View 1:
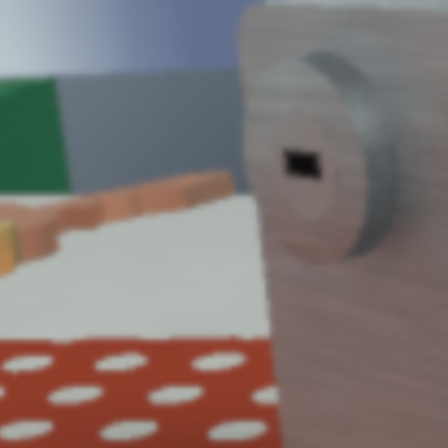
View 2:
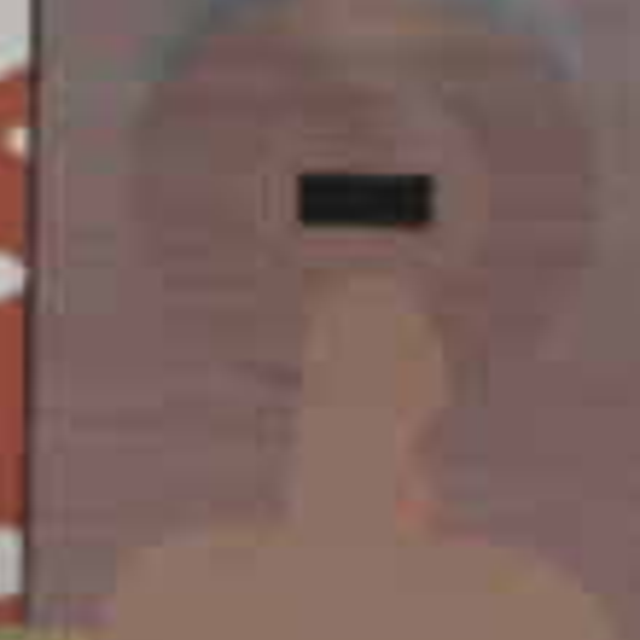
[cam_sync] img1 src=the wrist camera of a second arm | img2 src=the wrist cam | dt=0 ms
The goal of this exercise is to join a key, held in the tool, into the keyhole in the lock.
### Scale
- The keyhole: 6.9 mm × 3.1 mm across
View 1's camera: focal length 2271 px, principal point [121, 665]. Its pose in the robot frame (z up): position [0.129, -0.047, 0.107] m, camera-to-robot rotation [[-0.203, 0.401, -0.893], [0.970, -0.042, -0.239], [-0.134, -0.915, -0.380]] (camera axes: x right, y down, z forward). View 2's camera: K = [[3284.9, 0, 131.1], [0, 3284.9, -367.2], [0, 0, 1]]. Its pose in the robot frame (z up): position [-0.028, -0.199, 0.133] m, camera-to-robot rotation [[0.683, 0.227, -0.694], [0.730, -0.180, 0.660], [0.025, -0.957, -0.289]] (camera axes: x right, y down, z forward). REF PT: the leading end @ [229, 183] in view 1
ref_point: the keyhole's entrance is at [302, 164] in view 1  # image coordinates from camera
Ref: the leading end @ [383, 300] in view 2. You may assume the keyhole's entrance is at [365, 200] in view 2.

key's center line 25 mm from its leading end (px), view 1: [29, 225]
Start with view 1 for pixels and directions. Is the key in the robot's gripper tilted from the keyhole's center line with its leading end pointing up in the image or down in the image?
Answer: down
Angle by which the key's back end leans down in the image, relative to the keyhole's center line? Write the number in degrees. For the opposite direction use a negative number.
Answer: -2
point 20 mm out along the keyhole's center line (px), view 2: [374, 403]
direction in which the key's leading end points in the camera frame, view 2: [0.11, -0.26, 0.96]
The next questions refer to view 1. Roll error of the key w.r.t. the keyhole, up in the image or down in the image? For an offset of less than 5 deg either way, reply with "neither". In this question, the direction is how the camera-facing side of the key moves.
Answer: neither
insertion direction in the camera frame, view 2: [0.05, -0.29, 0.96]
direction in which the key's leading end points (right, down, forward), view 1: [0.87, -0.27, 0.41]
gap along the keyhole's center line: 10.6 mm
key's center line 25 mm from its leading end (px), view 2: [361, 581]
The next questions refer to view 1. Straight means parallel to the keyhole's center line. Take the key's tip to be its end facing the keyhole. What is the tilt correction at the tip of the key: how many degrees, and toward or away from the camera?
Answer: 3° away from the camera
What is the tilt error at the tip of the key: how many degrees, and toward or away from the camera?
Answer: 3° toward the camera
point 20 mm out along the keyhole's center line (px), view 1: [156, 202]
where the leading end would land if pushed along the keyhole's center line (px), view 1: [305, 163]
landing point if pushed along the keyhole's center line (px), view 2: [377, 198]
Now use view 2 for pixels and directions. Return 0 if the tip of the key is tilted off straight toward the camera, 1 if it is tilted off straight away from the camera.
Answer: 1
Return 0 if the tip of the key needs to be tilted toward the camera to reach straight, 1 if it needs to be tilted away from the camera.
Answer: 0
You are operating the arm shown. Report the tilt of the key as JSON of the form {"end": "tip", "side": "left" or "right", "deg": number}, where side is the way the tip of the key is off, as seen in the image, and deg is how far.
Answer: {"end": "tip", "side": "right", "deg": 3}
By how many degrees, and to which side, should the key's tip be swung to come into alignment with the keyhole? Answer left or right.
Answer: 3 degrees, left
